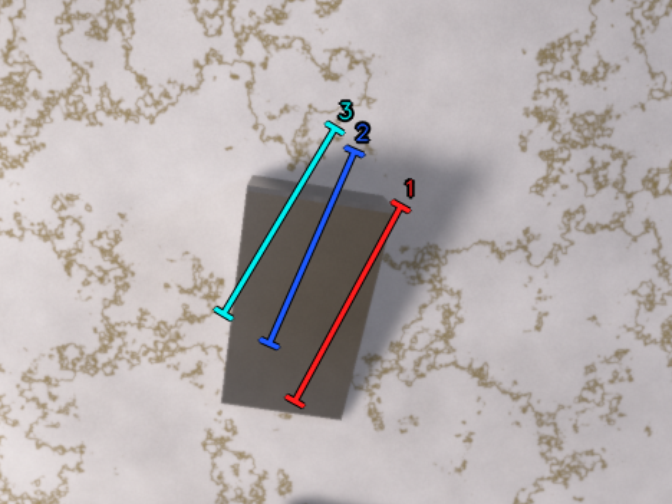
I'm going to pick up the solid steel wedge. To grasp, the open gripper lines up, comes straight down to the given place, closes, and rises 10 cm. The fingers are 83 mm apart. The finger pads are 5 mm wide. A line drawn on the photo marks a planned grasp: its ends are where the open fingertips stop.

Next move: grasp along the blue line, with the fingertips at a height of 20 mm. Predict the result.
It slips out of the fingers as they lift.
